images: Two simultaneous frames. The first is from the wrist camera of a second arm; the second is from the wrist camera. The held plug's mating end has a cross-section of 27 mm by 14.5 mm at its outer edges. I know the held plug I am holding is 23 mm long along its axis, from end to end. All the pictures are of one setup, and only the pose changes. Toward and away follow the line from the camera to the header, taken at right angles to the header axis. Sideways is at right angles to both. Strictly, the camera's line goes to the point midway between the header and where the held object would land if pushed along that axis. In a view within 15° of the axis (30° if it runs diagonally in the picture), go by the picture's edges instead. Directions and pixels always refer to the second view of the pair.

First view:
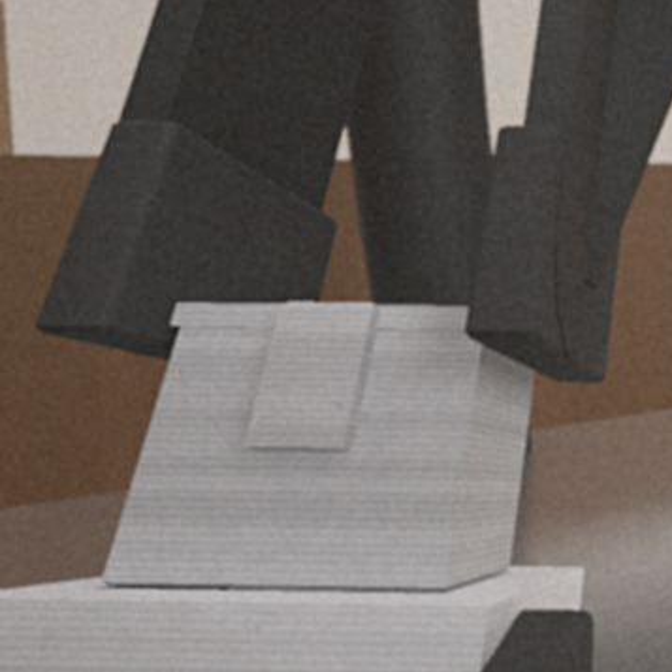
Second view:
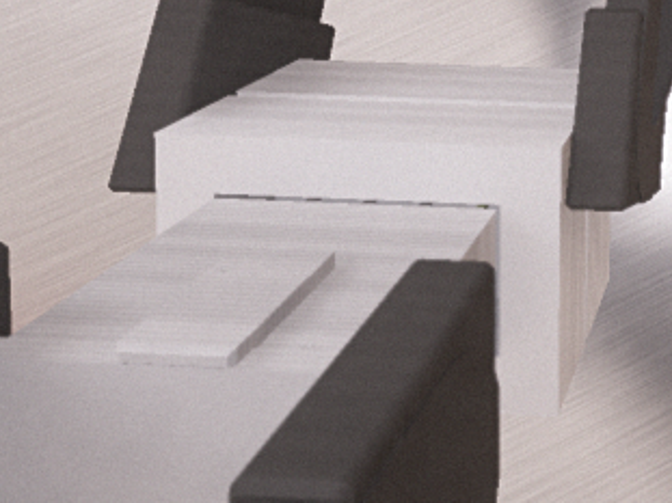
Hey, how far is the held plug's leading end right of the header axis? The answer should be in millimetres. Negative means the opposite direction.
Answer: 0.0

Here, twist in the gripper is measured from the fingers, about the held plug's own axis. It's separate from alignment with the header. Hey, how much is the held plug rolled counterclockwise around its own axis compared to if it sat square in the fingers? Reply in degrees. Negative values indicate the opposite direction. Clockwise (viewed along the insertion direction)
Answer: 0

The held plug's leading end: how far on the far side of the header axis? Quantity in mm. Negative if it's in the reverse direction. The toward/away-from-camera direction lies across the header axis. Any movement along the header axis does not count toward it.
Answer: 0.0

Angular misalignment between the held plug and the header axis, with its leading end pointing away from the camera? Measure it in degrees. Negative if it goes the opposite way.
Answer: 0

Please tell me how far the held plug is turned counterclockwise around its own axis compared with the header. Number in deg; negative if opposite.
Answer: 0

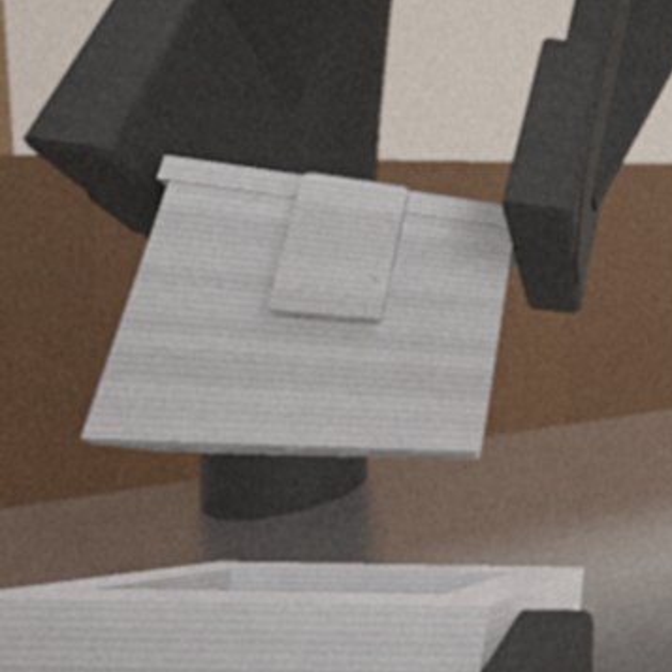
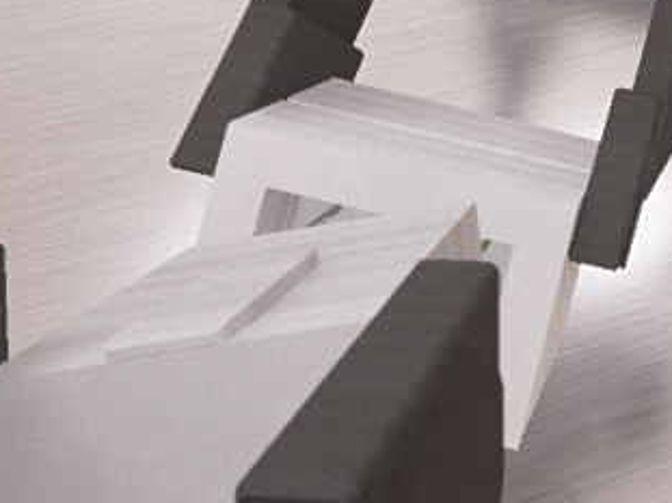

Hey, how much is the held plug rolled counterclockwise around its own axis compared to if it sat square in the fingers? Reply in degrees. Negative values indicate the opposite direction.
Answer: 10

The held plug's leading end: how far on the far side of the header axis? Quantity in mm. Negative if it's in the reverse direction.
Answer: -3.9

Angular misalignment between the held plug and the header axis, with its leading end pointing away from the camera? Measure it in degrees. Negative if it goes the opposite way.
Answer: 0

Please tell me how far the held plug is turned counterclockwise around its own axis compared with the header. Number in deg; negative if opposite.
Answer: 22

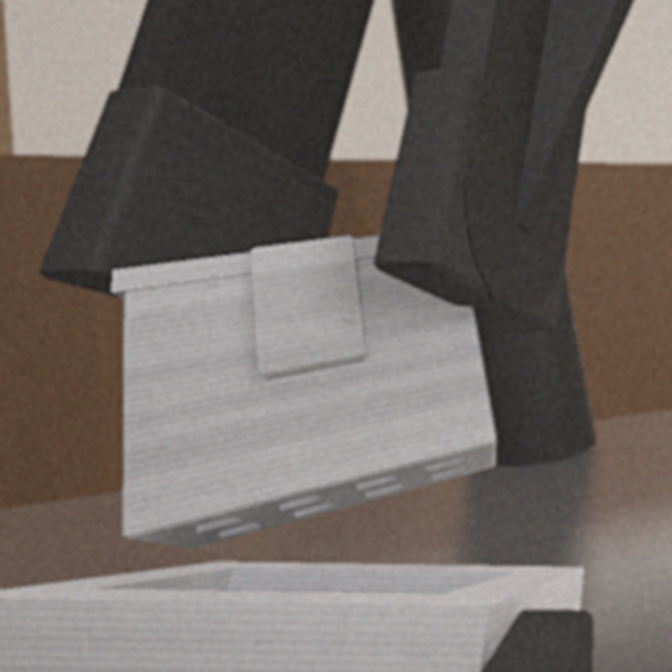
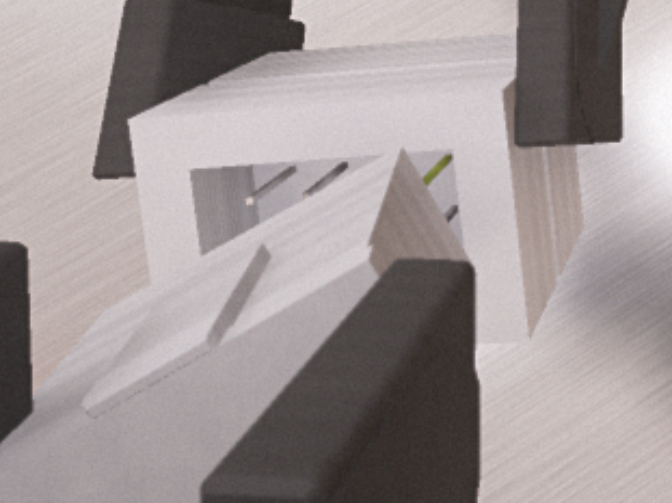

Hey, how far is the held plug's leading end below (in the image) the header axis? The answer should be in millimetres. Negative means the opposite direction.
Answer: 2.1

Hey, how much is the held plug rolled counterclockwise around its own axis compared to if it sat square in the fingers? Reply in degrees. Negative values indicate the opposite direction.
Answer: 28

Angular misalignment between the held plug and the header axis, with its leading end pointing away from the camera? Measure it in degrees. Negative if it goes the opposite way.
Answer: 14

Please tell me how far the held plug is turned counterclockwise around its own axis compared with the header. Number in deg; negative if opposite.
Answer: 21
